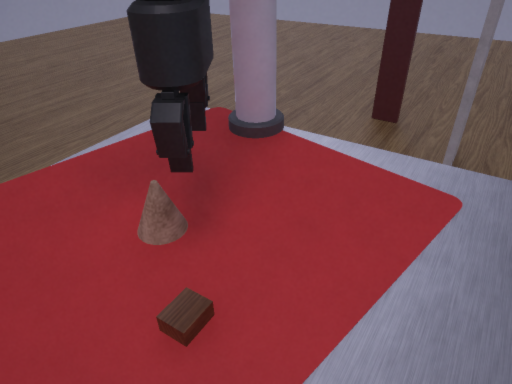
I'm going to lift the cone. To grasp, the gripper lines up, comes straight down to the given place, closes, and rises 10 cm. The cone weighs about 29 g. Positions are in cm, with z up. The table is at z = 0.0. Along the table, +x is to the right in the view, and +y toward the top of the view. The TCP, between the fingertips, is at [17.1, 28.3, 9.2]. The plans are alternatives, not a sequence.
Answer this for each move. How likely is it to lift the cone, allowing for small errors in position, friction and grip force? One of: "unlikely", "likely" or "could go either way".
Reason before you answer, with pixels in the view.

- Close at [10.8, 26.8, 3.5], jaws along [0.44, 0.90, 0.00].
Open fingertips: [104, 230] and [157, 188]
Their height above the table: 3.5 cm
Way in: clear.
The fingers overlap it by 1.5 cm from their tips.
They only catch its edge, so the first finger pushes it aside.
Answer: unlikely

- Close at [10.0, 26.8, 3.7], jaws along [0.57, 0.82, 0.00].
Open fingertips: [89, 226] and [152, 188]
Their height above the table: 3.7 cm
Way in: clear.
The fingers overlap it by 0.3 cm from their tips.
They only catch its edge, so the first finger pushes it aside.
Answer: unlikely

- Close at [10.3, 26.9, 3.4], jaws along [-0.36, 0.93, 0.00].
Open fingertips: [124, 188] and [131, 230]
Their height above the table: 3.4 cm
Way in: clear.
Between the pads: nothing. They close 0.7 cm to the side of it.
Answer: unlikely

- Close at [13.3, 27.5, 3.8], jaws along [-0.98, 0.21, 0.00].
Open fingertips: [123, 196] and [194, 205]
Their height above the table: 3.8 cm
Way in: clear.
The fingers overlap it by 2.0 cm from their tips.
Width at the pads: 2.1 cm
Once gripped, the pads press on it about 20° from head-on.
Weight: about 29 g
Center of mass: [160, 215], 0.2 cm horizontally from the middle of where it's gripped
The pads can hold that.
Answer: likely

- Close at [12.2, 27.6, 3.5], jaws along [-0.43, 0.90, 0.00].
Open fingertips: [141, 183] and [157, 223]
Their height above the table: 3.5 cm
Way in: clear.
The fingers overlap it by 2.3 cm from their tips.
Width at the pads: 2.4 cm
Once gripped, the pads press on it about 20° from head-on.
Weight: about 29 g
Center of mass: [160, 215], 0.5 cm horizontally from the middle of where it's gripped
The pads can hold that.
Answer: likely

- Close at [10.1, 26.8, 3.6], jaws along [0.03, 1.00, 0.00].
Open fingertips: [111, 232] and [136, 185]
Their height above the table: 3.6 cm
Way in: clear.
Between the pads: nothing. They close 0.8 cm to the side of it.
Answer: unlikely
